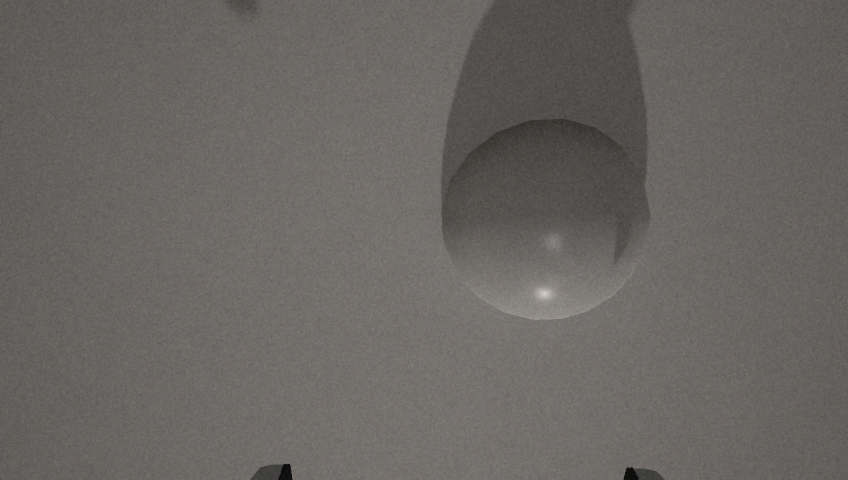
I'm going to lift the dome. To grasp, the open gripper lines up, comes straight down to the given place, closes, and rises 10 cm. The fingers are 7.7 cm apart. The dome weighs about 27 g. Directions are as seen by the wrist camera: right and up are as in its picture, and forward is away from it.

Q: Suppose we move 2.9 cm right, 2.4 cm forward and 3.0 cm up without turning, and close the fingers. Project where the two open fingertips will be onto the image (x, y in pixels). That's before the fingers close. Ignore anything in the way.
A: [419, 324] and [696, 328]

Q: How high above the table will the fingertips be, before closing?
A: 1.3 cm

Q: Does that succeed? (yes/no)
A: no

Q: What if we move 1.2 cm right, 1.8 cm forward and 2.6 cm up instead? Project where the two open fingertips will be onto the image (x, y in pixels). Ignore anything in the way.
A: [353, 345] and [641, 349]

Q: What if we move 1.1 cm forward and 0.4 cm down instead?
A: [302, 470] and [607, 473]
